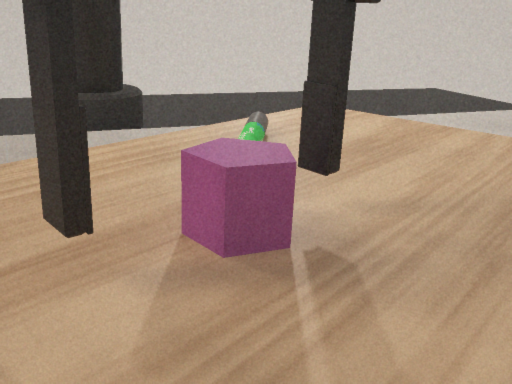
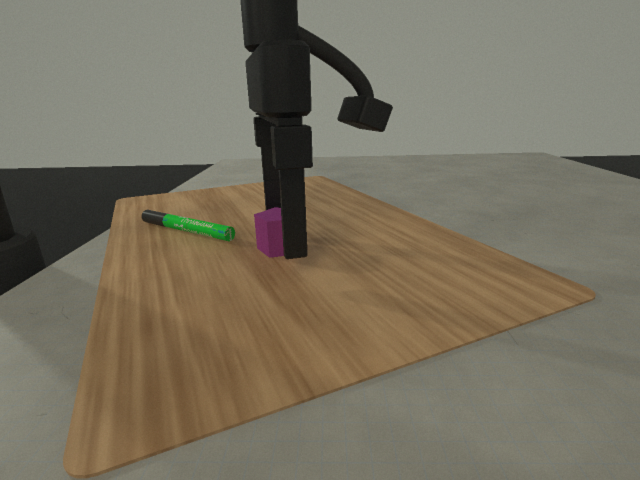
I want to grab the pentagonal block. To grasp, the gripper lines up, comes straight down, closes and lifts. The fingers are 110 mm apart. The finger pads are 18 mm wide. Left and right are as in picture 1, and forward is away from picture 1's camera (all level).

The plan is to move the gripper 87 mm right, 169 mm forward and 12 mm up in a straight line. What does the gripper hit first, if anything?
The pentagonal block
